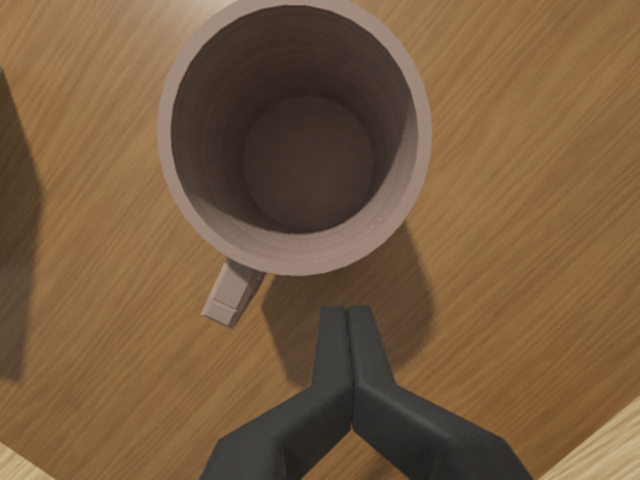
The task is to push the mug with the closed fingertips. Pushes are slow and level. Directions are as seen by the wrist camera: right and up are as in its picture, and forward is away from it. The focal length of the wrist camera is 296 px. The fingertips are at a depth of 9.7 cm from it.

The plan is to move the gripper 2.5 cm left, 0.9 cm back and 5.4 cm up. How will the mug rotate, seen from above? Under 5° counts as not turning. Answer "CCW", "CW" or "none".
CW

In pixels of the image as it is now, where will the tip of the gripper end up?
[264, 159]

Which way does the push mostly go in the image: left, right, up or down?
up

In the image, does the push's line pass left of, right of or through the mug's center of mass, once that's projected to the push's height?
Left of it
